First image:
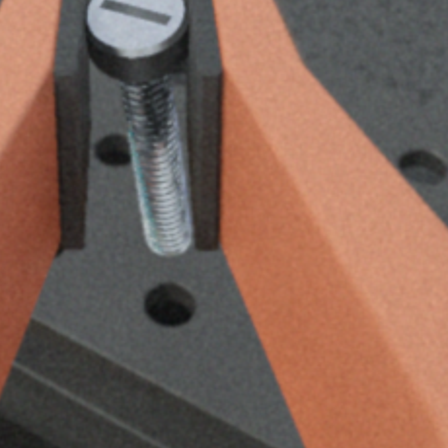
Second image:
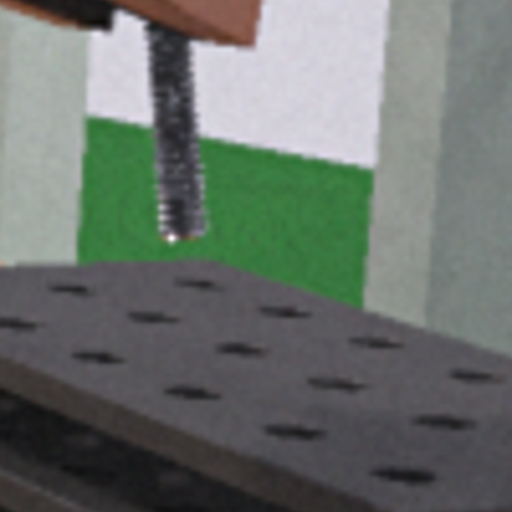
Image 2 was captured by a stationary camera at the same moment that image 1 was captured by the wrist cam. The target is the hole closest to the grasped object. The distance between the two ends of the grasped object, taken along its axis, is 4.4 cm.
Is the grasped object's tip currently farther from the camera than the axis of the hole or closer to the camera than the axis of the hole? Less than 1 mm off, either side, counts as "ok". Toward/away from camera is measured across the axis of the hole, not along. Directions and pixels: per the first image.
closer
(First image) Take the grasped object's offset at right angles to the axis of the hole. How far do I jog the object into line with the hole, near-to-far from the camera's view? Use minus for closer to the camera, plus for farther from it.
+4.7 mm
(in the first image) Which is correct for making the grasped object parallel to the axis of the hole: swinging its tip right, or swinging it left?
left
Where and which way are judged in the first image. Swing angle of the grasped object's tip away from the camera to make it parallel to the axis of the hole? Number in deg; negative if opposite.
-8
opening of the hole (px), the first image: (170, 303)
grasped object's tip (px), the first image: (169, 237)
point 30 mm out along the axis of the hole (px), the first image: (173, 159)
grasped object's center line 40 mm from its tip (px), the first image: (138, 36)
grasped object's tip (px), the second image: (183, 234)
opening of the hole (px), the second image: (193, 392)
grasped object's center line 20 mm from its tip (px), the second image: (171, 72)
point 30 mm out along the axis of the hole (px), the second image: (211, 151)
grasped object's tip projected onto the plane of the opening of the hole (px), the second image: (171, 396)
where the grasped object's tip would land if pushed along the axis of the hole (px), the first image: (166, 330)
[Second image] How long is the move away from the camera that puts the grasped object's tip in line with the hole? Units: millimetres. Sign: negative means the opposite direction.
+3.9
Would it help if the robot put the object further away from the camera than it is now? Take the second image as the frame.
Yes
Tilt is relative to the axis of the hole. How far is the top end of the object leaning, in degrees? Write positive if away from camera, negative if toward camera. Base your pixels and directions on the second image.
-4°
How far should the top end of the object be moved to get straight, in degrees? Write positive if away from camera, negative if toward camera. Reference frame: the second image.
+4°
